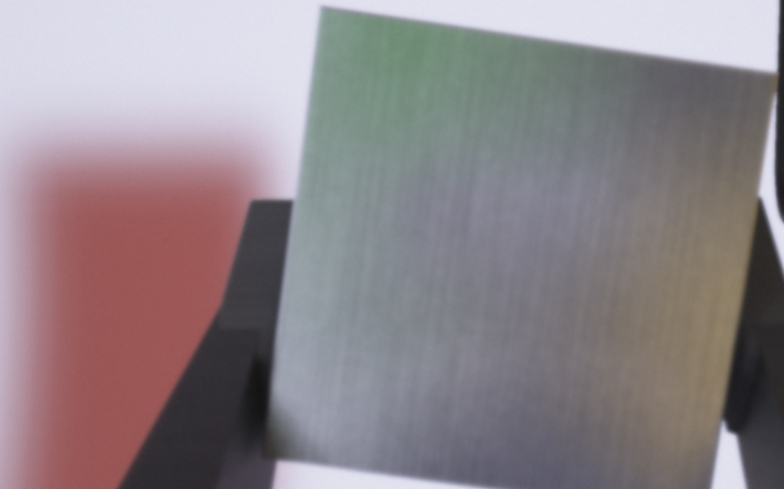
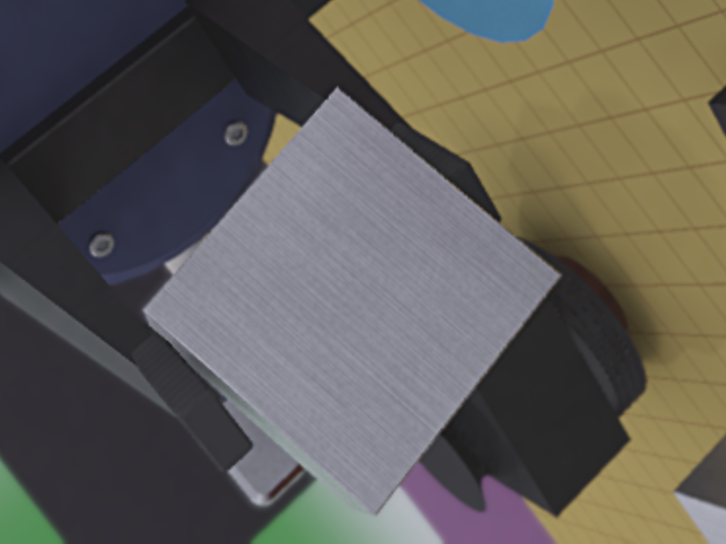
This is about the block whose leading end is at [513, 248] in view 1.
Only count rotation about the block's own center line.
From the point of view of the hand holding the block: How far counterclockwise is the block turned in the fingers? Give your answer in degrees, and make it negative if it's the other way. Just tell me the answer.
-9
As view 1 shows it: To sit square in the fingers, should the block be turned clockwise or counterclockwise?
Counterclockwise
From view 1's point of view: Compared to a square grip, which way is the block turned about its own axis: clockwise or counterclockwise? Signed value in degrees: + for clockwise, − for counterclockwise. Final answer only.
9
